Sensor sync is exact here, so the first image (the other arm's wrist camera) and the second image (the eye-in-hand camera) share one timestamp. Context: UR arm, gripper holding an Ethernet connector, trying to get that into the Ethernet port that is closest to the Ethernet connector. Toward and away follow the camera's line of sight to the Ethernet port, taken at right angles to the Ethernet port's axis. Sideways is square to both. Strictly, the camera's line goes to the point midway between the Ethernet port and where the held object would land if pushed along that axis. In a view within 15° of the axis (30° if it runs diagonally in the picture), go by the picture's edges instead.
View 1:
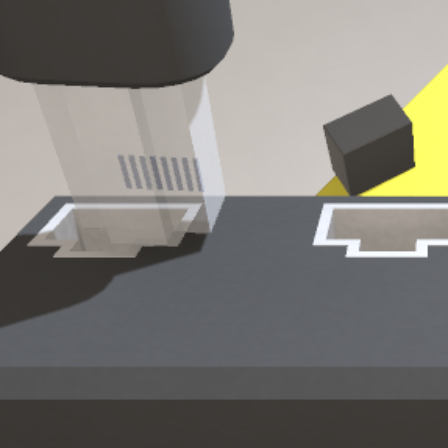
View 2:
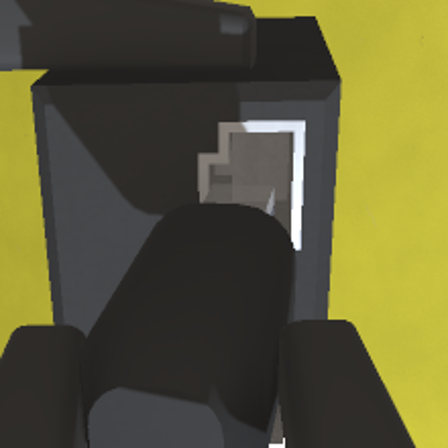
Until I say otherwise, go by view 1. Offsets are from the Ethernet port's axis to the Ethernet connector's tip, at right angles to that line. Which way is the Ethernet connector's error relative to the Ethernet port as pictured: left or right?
Right
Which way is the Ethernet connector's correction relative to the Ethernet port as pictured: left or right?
Left
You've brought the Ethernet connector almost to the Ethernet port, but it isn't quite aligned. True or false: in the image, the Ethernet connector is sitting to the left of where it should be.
False
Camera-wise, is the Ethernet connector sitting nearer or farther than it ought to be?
nearer
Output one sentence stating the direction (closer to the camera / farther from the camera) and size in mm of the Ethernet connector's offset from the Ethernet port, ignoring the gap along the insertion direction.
The Ethernet connector is 4 mm closer to the camera.
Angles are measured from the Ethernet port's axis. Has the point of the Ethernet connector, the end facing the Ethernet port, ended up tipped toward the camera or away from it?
Away from it
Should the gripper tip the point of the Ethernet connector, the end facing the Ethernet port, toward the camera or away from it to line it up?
Toward the camera
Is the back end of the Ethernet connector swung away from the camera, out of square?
No
